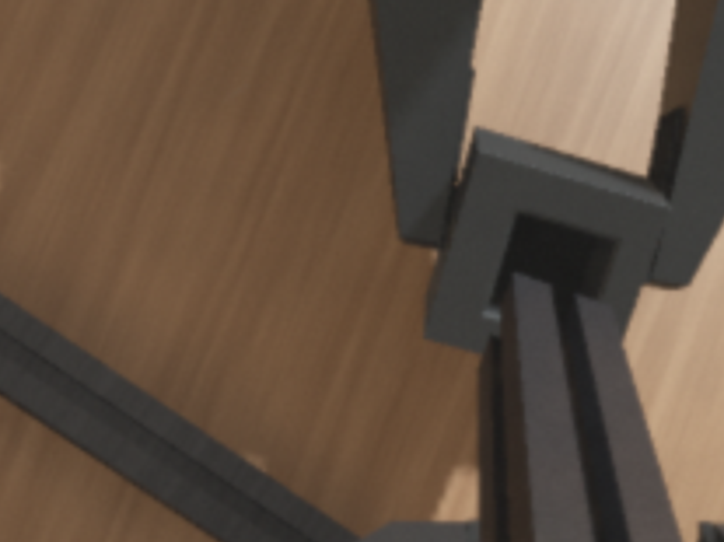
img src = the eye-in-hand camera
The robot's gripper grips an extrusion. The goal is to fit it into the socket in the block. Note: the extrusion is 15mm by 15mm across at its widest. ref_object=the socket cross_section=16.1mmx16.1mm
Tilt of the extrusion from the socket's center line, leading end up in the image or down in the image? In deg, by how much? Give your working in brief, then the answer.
Leading end at (544,338)
50 mm back along its center line: (560,460)
If it were straight, that would be at (570,455)
The difference has a component of 5.0 px down in the image
At about 8.29 px/mm, that's 5.0 / 8.29 = 0.6 mm
Its tail end leans asin(0.6 / 50) = 1° that way, so its leading end points up in the image
Answer: Up, 1°
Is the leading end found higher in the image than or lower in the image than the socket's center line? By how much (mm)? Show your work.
Leading end at (544,338), socket at (550,277)
Gap along the axis ≈ 21.2 mm
Pushed straight in, it lands at (535,301)
Its miss has a component of 24.4 px down in the image
Scale that way ≈ 6.35 px/mm
Offset = 24.4 / 6.35 = 3.8 mm
Answer: Lower, 3.8 mm
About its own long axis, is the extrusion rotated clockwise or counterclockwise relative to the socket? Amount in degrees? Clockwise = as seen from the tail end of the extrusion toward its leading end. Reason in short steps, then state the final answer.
Across its leading end, its midline runs from (494,321) to (592,354)
Matched to the socket, that would run from (494,323) to (593,352)
So it's rolled about 3° clockwise
Answer: Clockwise, 3°
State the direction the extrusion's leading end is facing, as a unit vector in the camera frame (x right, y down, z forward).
[0.04, -0.43, 0.90]
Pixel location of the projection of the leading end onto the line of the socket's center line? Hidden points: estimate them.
(560,311)
